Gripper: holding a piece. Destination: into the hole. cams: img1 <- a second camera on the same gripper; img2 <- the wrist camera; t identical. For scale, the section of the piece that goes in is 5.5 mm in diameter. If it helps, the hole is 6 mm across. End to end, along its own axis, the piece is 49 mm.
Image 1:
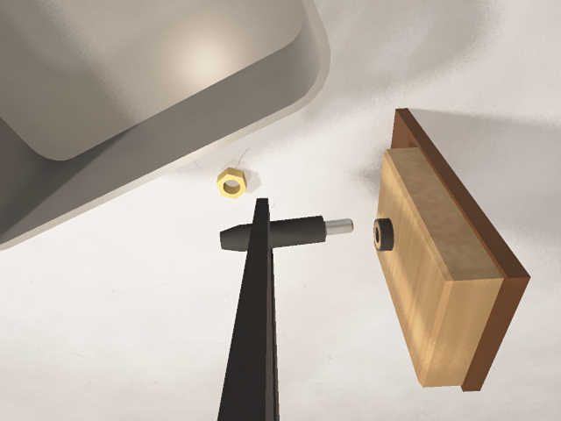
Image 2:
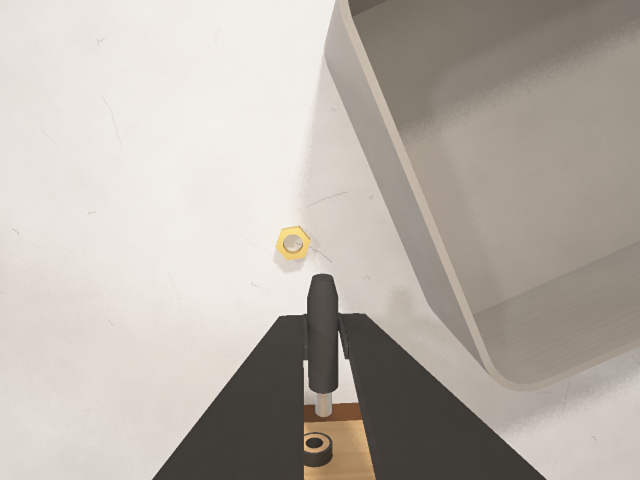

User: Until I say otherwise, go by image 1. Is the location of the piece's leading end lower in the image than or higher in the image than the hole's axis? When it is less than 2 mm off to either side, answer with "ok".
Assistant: higher
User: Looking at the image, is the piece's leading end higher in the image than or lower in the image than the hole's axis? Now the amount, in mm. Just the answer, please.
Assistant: higher, 4.1 mm
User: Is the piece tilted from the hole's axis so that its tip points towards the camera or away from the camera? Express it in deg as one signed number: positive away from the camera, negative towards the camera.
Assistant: 4
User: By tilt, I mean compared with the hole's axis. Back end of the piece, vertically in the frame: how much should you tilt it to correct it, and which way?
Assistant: 3°, up
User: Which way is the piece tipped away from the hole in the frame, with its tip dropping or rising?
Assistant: rising
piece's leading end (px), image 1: [352, 225]
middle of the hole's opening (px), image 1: [377, 235]
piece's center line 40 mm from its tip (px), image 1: [244, 237]
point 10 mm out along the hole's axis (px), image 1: [350, 236]
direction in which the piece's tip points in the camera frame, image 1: [0.99, -0.11, 0.06]
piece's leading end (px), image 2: [323, 413]
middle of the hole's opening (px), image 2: [314, 442]
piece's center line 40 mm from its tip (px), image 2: [322, 303]
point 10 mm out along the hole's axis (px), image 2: [313, 415]
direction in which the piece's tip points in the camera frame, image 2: [0.01, 0.96, 0.26]
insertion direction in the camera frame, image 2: [0.02, 0.98, 0.17]
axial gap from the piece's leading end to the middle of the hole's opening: 9.0 mm
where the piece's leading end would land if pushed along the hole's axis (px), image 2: [324, 438]
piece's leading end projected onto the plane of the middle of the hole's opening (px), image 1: [376, 223]
